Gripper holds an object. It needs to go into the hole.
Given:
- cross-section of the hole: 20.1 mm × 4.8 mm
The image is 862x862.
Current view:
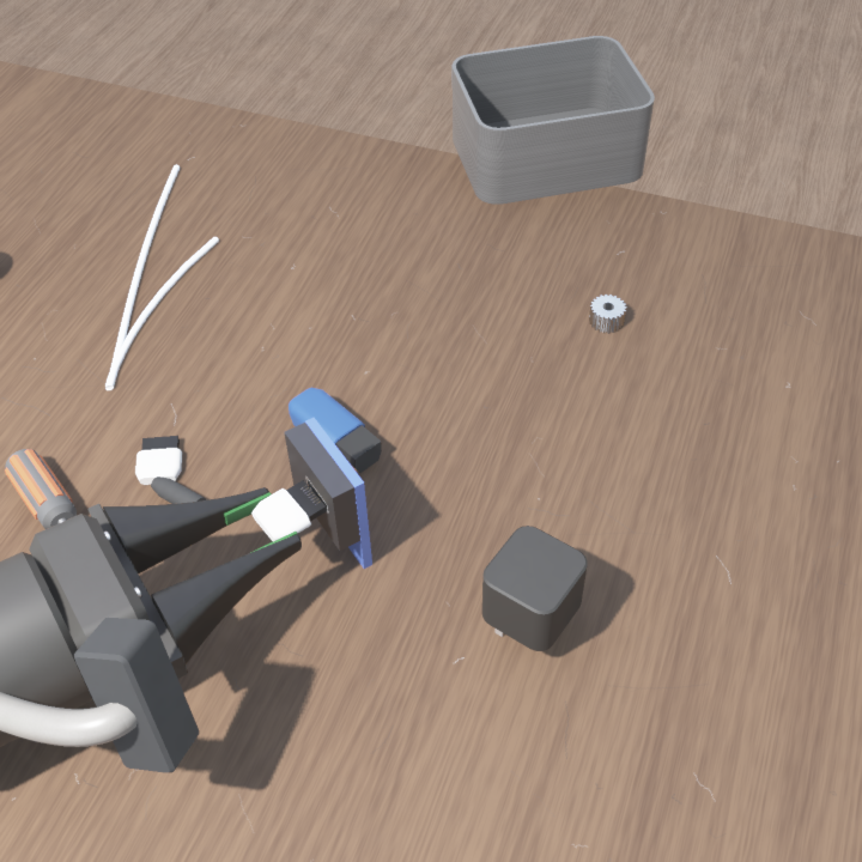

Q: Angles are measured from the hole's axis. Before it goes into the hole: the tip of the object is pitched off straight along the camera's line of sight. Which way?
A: Away from the lens

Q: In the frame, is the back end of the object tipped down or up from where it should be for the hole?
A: down

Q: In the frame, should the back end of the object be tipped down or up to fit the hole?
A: up

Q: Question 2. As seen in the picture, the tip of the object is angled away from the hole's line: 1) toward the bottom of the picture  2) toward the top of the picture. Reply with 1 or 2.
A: 2
